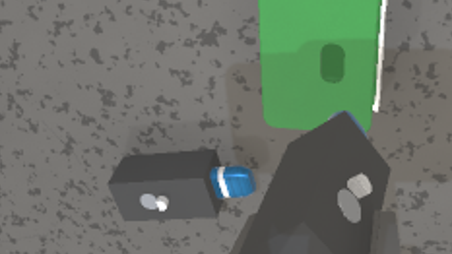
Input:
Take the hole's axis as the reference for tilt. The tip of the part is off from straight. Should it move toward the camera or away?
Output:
toward
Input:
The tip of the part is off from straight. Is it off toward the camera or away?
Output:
away
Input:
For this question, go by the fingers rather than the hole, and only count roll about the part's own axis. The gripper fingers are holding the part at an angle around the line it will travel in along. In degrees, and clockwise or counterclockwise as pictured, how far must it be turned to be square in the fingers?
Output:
31.6 degrees, clockwise
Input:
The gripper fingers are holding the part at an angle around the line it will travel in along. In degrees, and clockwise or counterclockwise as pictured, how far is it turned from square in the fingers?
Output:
31.6 degrees, counterclockwise
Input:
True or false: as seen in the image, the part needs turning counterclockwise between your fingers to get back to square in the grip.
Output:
False
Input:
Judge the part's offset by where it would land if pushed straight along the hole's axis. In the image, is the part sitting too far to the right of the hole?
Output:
Yes
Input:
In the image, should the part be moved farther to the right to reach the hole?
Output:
No
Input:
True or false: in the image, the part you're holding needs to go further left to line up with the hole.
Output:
True
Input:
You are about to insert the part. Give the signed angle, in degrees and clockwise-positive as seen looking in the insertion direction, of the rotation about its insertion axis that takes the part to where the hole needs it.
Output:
+38.6°
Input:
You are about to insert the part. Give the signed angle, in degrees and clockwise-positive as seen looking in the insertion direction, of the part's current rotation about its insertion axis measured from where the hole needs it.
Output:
-38.6°
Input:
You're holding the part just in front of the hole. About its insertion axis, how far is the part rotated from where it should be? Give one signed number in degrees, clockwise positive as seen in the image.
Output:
-38.6°
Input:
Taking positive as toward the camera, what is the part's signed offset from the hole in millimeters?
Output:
-1 mm
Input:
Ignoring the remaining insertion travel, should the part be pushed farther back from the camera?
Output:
No.
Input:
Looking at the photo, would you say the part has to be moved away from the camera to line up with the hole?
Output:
No
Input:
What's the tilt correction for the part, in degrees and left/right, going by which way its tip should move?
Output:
4.4° left
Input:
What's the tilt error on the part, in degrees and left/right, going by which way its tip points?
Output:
4.4° right
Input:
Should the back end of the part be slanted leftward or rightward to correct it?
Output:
It should be slanted rightward.
